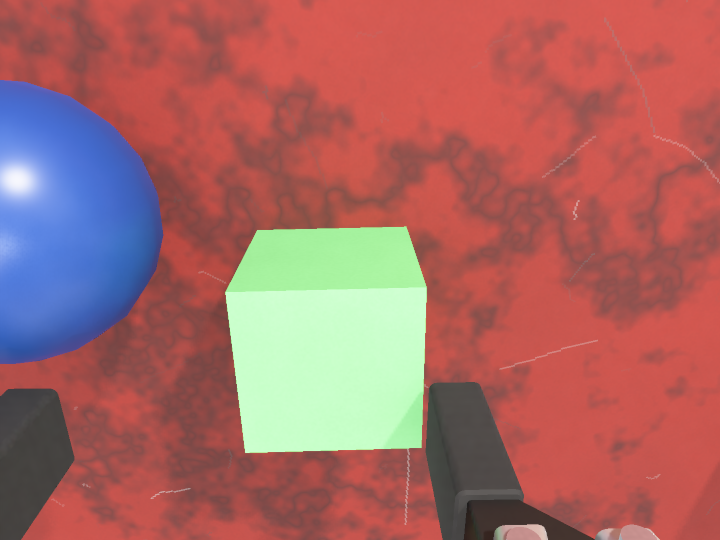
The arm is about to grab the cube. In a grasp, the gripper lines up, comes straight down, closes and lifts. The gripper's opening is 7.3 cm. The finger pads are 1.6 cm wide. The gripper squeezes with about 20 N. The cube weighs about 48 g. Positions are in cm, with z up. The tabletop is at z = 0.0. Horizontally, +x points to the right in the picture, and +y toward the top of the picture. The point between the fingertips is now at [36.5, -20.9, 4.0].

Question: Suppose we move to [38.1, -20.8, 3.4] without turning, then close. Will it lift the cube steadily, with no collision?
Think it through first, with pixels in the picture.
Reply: Open fingertips: [155, 407] and [497, 402]
Their height above the table: 3.4 cm
Way in: clear.
The fingers overlap it by 0.3 cm from their tips.
Width at the pads: 3.7 cm
Once gripped, the pads press on it head-on.
Weight: about 48 g
Center of mass: [332, 330], 0.9 cm horizontally from the middle of where it's gripped
The pads can hold that.
Answer: Yes.
